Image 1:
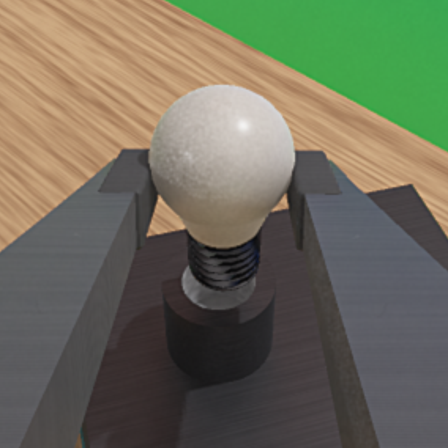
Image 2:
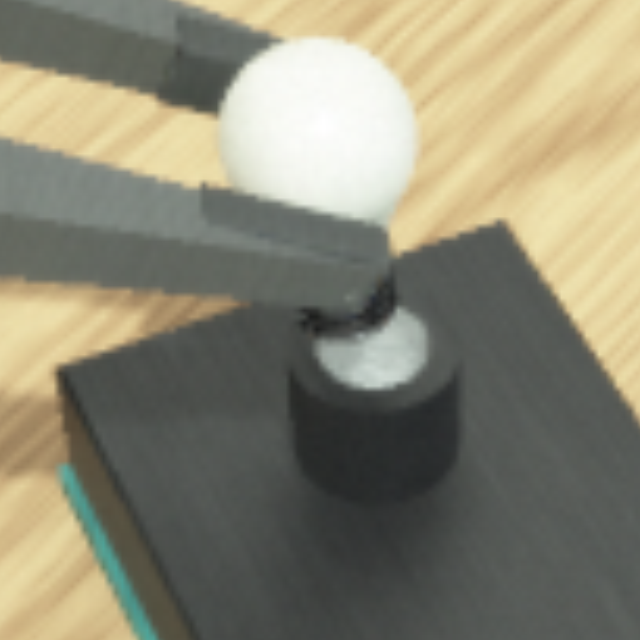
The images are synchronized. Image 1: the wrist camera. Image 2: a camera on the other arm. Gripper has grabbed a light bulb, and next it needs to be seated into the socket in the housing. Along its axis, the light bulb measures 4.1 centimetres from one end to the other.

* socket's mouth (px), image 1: x=218, y=280
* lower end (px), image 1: x=224, y=263
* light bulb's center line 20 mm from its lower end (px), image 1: x=222, y=194
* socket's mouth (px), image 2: x=373, y=345
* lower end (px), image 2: x=345, y=306
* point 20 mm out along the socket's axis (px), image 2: x=370, y=238
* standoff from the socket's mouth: 9.4 mm
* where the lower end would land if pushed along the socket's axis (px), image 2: x=347, y=355
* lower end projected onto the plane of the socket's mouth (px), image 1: x=224, y=294
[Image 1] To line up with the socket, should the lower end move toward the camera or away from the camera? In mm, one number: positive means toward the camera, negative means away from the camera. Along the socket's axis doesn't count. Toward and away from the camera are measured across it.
-3.6
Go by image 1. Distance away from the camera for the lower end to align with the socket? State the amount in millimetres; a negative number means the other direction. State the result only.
3.6
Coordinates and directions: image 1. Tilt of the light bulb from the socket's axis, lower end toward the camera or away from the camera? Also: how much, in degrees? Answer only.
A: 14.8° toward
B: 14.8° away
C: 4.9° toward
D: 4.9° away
D
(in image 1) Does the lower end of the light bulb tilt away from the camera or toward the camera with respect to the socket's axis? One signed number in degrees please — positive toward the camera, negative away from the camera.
-4.9
